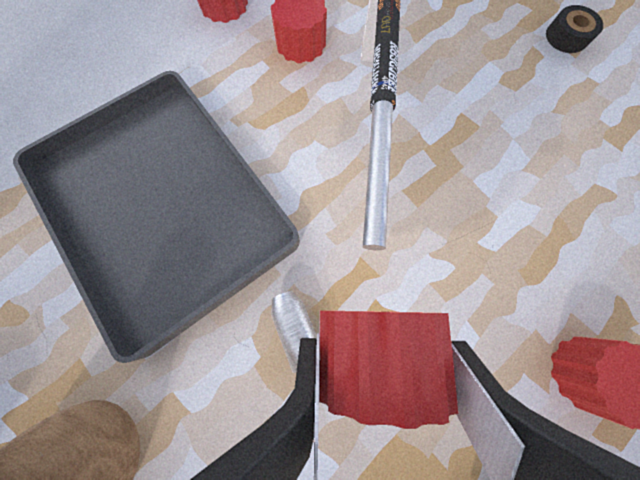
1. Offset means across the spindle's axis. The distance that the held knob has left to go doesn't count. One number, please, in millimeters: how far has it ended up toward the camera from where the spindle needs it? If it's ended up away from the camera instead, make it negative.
+8.4 mm
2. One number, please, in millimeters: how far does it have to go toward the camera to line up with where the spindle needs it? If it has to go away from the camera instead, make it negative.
-8.4 mm
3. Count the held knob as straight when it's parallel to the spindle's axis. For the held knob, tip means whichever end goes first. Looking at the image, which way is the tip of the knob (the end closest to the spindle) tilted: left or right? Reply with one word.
left
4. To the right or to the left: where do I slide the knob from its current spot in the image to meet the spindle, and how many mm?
To the left, 3.1 mm
